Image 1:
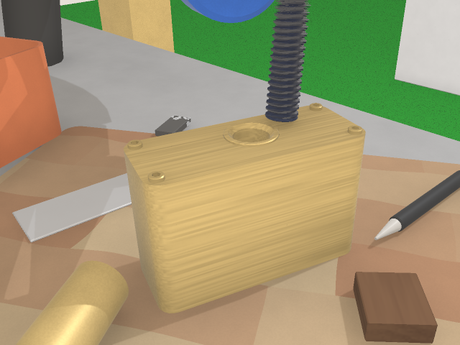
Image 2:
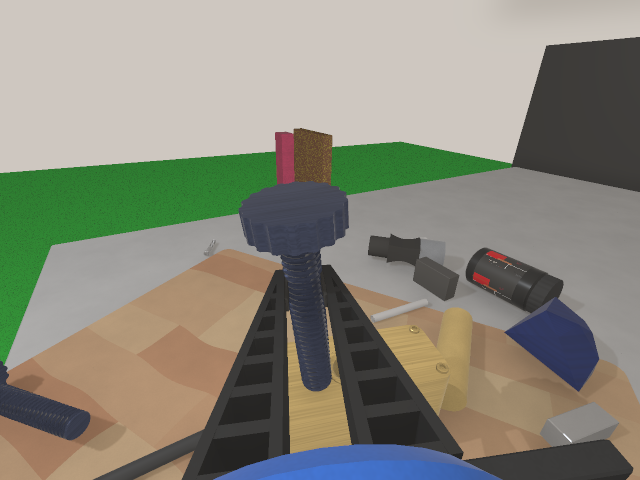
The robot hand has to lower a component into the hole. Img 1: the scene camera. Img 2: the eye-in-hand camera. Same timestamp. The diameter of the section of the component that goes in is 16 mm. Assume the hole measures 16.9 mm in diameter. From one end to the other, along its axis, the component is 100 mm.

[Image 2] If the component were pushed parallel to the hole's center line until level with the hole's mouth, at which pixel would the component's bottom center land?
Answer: [316, 379]
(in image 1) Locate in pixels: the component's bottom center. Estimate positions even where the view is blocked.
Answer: [281, 117]
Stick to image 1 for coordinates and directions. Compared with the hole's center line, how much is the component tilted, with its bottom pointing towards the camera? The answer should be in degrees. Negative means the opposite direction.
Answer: 6.5
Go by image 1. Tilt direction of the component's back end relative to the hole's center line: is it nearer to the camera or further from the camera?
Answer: further
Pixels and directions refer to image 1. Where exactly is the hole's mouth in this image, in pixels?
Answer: [251, 132]
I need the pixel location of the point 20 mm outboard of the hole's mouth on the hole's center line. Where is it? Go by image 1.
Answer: [251, 89]
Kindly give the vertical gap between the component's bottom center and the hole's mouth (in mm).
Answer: 1.1
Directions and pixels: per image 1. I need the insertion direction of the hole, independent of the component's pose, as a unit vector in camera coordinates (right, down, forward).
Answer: [0.02, 0.87, 0.49]
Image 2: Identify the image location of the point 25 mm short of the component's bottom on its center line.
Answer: [312, 345]
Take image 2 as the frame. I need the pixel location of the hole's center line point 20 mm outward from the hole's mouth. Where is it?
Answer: [350, 337]
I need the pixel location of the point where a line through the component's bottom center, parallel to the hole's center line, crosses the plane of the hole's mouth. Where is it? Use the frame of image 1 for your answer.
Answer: [281, 119]
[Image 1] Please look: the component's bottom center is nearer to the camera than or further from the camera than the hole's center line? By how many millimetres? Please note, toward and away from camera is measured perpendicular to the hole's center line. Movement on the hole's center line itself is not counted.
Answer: 14.3 mm further
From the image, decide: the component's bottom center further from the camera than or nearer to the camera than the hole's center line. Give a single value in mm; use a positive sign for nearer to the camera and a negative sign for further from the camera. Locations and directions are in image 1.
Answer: -14.3
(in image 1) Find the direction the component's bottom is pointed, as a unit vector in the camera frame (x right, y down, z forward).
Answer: [-0.05, 0.92, 0.39]
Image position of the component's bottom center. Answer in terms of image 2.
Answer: [316, 378]
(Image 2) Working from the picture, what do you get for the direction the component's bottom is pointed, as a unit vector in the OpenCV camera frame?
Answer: [0.08, 0.85, 0.51]
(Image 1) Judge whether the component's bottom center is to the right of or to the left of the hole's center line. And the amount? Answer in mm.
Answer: 13.7 mm right
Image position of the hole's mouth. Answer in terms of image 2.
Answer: [348, 364]
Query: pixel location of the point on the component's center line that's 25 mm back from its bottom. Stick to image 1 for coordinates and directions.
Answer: [286, 64]
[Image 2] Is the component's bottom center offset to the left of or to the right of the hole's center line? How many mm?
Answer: 16.3 mm left
